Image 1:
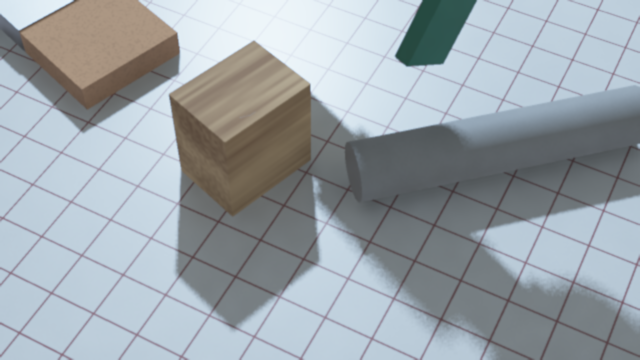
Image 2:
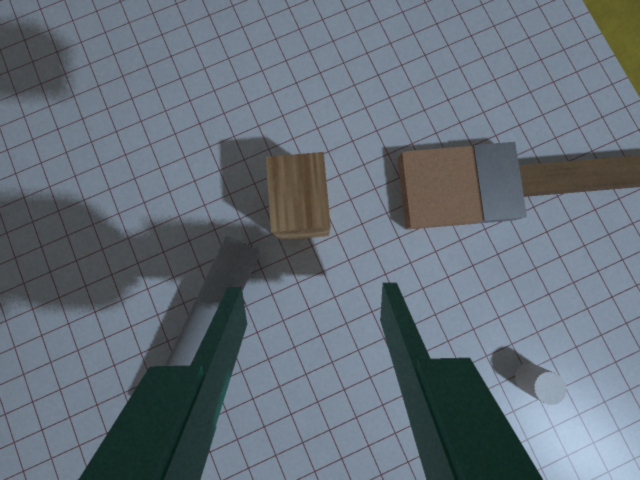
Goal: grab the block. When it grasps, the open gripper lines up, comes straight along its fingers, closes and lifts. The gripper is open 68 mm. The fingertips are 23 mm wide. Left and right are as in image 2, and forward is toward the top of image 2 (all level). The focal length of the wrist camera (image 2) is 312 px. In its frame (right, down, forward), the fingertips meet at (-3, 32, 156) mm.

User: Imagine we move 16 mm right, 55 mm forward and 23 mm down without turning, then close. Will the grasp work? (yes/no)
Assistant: no

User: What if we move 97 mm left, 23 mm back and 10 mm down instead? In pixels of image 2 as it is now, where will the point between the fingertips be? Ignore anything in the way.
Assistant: (129, 346)
